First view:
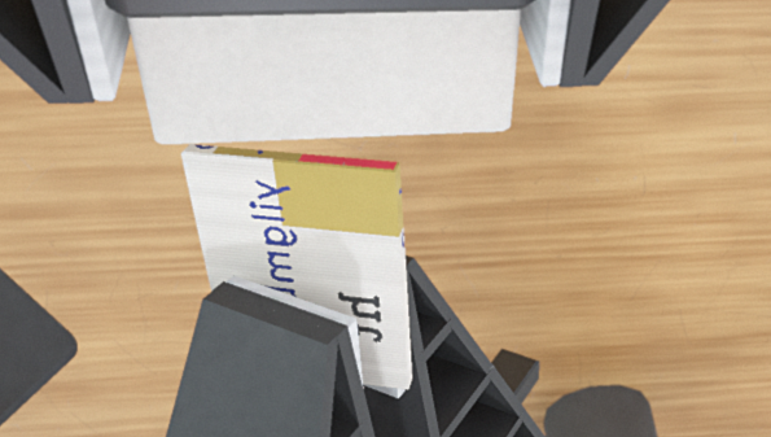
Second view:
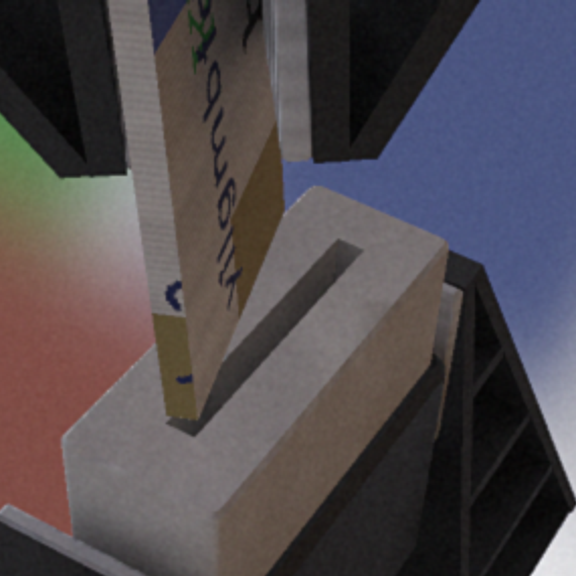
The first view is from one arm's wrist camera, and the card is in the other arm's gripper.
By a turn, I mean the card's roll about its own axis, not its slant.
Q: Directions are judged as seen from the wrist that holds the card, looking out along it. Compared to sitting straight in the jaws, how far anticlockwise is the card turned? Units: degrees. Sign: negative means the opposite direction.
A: -17.9

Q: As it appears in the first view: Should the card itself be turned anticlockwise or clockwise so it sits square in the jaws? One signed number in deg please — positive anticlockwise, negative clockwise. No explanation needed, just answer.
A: -17.9
